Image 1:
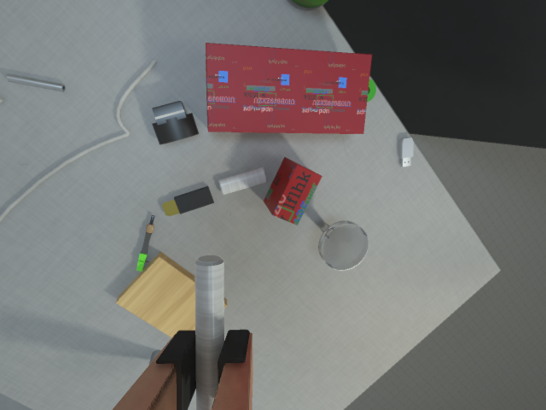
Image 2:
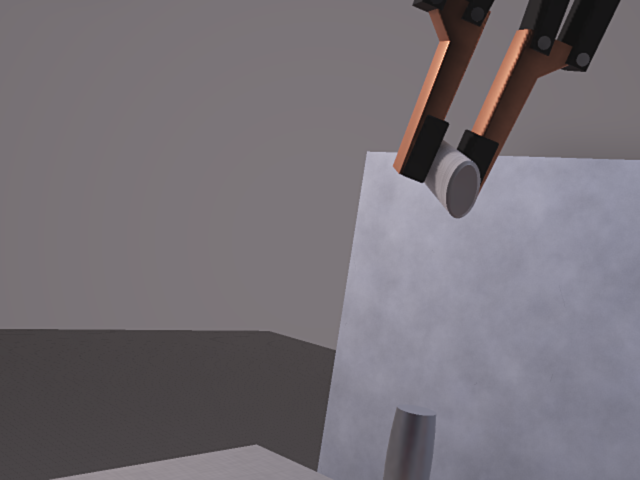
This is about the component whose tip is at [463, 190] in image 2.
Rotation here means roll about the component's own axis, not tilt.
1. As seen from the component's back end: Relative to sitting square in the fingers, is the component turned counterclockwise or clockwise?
Clockwise
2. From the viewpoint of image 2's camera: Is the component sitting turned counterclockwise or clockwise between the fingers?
Counterclockwise
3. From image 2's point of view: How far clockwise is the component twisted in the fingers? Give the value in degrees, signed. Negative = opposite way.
-12
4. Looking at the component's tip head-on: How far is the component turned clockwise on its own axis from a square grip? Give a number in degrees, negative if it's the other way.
-12
